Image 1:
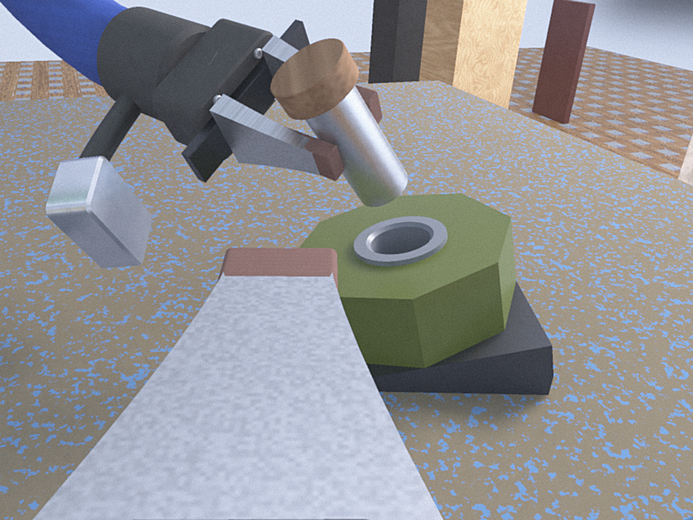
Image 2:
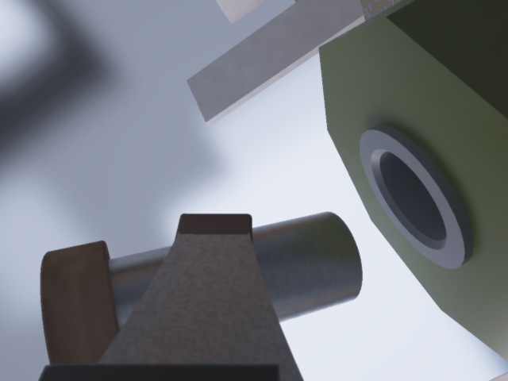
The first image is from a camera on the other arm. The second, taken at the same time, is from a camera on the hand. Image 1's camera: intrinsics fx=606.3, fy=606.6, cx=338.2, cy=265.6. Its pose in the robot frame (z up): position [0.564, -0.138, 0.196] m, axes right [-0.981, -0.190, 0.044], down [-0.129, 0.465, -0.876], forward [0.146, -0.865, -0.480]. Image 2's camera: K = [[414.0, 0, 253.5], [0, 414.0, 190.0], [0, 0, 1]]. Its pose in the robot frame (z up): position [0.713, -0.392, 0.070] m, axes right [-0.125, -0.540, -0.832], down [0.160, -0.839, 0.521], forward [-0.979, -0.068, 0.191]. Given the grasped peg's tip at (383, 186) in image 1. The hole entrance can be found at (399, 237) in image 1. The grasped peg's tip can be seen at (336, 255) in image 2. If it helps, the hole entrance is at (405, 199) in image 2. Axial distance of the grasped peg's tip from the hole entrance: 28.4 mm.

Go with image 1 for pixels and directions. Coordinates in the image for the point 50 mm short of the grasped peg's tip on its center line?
(336, 113)

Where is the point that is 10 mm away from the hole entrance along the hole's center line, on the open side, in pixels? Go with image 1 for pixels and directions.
(396, 220)

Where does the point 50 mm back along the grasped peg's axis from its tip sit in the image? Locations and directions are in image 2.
(169, 299)

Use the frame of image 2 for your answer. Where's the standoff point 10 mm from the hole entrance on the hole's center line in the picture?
(378, 215)

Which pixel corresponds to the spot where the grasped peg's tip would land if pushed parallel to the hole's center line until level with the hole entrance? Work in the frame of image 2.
(416, 208)

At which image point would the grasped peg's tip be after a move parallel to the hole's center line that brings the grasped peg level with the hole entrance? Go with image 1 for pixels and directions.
(392, 235)

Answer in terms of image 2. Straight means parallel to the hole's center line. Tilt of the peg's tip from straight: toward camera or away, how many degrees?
Away, 19.7°

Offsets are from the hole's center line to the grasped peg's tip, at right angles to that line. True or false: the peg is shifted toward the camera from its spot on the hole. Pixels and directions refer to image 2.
True

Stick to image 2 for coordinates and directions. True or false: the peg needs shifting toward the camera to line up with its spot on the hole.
False

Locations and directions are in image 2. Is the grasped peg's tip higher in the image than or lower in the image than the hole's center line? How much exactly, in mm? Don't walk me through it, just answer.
Lower, 4 mm

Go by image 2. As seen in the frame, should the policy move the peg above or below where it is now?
Above

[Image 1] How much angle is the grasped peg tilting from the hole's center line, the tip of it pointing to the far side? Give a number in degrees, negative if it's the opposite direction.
17.0

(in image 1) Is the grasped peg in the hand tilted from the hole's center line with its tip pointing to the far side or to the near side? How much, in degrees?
Far side, 17.0°
